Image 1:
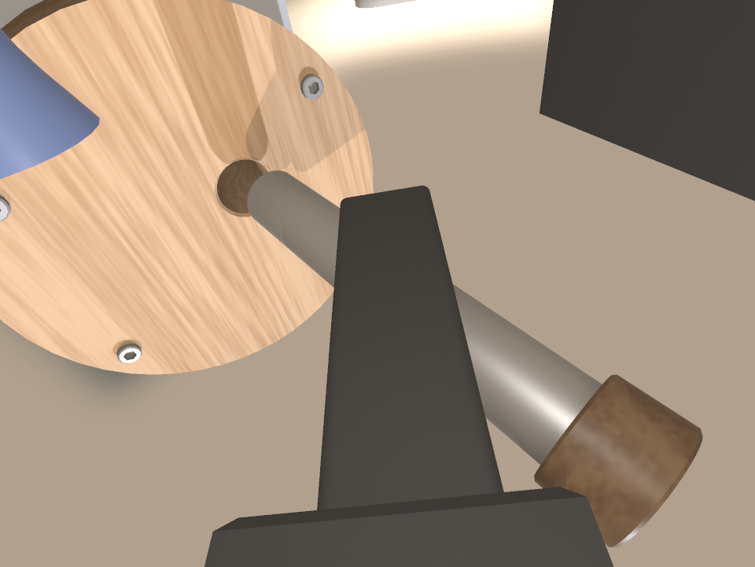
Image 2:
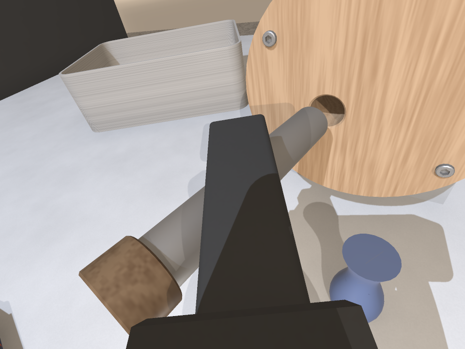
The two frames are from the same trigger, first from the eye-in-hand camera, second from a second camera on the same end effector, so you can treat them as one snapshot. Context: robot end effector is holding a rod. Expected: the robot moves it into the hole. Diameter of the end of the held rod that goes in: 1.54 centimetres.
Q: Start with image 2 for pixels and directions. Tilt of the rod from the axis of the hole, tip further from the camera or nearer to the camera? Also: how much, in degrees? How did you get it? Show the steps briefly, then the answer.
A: Tip at (310, 123)
50 mm back along its center line: (244, 183)
If it were straight, that would be at (260, 198)
The difference has a component of 2.9 px nearer to the camera
At about 1.8 px/mm, that's 2.9 / 1.8 = 1.6 mm
Its rear end leans asin(1.6 / 50) = 2° that way, so its tip points further from the camera
So: further, 2°
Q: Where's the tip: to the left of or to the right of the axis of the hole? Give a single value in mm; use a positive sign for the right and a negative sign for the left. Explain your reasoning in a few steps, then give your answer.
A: Tip at (310, 123), hole at (326, 112)
Gap along the axis ≈ 11.4 mm
Pushed straight in, it lands at (318, 111)
Its miss has a component of 6.8 px to the left
Scale that way ≈ 2.15 px/mm
Offset = 6.8 / 2.15 = 3.2 mm
So: -3.2
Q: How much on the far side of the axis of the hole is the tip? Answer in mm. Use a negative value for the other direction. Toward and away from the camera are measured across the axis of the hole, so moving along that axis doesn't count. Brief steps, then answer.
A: Image 2: tip at (310, 123), hole at (326, 112)
Image 1: tip at (273, 198), hole at (246, 188)
Let g be the gap along the axis, d the offset away from image 2's camera, and s the offset to the right in image 2
s ≈ -3.2 mm
In image 2 it looks 7.1 mm out along the axis: 0.51 g + 0.86 d + 0.02 s = 7.1
In image 1 it looks 6.5 mm out along the axis: 0.47 g - 0.62 d - 0.63 s = 6.5
Solving: g = 11.5 mm, d = 1.5 mm
So: +1.5
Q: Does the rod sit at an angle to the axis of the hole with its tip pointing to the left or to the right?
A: right
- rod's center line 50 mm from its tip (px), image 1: (403, 296)
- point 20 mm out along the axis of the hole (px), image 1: (275, 216)
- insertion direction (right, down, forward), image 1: [-0.57, -0.51, 0.65]
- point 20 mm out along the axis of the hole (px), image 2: (312, 134)
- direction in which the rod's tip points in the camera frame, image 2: [0.62, -0.52, 0.59]
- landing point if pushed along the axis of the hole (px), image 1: (257, 183)
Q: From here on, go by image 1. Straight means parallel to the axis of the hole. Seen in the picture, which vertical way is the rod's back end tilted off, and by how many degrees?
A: Down, 4°
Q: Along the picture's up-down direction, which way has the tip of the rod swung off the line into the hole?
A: Upward
